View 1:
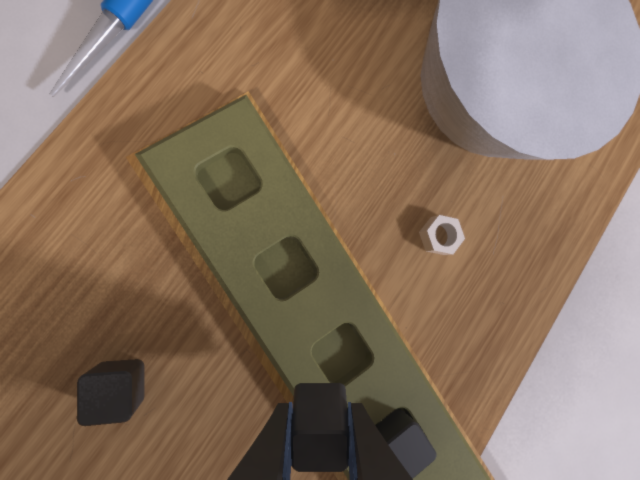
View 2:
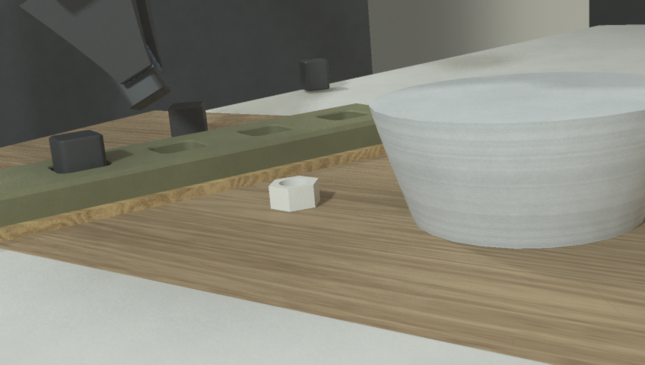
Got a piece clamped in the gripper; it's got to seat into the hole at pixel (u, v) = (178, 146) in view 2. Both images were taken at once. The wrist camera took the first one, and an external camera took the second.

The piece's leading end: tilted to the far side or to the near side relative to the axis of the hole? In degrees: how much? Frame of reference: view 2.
near side, 17 degrees
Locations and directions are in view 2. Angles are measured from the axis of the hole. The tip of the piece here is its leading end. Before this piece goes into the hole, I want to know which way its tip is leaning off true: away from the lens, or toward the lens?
Toward the lens
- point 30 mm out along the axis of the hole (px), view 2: [169, 73]
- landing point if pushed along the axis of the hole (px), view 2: [157, 142]
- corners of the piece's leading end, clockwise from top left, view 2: [131, 109], [163, 88], [171, 91], [140, 110]
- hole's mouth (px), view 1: [342, 355]
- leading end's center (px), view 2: [151, 100]
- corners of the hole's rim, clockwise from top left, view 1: [307, 348], [349, 318], [376, 360], [335, 391]
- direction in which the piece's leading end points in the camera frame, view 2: [0.53, 0.85, 0.03]
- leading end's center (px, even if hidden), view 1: [319, 401]
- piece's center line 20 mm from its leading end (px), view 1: [319, 452]
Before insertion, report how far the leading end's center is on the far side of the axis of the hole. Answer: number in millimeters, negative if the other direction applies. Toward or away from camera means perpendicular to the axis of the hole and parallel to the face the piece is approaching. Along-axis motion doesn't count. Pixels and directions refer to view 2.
15
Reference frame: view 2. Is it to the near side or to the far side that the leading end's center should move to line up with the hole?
near side
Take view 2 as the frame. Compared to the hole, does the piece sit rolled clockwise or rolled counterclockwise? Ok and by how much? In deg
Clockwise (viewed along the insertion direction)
clockwise, 30 degrees
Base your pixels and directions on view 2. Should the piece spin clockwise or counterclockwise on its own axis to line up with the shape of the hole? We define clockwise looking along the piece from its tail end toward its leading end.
counterclockwise
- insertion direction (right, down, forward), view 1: [-0.20, 0.07, 0.98]
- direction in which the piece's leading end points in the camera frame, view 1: [0.00, -0.39, 0.92]
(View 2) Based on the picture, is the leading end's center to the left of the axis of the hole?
yes
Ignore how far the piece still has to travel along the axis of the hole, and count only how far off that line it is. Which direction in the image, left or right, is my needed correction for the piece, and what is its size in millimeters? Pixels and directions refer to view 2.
Right, 8 mm
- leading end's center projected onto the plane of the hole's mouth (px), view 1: [310, 385]
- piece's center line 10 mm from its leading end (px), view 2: [139, 79]
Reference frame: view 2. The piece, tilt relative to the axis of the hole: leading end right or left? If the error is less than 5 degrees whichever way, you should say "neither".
right
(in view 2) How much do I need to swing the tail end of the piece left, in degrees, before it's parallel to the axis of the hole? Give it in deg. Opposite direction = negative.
-24
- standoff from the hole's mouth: 18 mm
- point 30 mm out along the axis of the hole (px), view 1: [366, 374]
